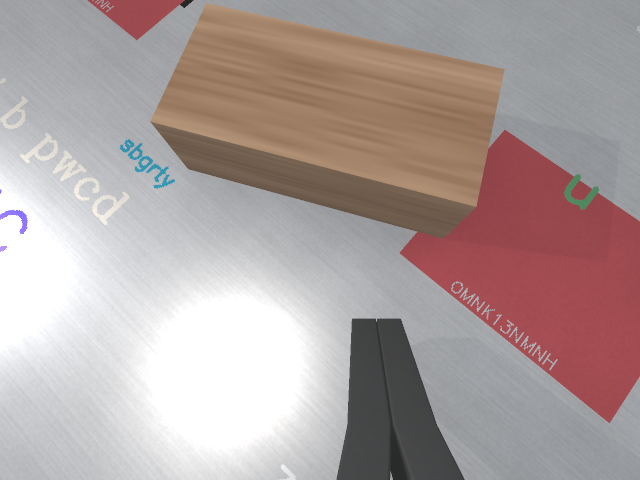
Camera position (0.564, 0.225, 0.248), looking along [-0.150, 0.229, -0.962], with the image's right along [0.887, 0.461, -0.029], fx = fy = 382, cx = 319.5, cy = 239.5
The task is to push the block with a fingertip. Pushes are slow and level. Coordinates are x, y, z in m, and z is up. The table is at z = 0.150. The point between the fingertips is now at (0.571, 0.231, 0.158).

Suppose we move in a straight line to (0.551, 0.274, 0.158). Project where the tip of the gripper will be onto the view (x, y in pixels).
(373, 152)

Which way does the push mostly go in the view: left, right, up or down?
up

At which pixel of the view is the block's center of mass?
(328, 124)

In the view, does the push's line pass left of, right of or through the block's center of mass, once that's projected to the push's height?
Right of it

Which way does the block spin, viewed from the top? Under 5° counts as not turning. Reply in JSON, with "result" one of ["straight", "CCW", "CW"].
{"result": "CCW"}

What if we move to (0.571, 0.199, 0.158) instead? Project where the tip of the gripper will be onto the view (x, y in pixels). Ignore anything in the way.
(309, 478)

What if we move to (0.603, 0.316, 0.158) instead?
(617, 101)

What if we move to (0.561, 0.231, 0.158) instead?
(336, 317)
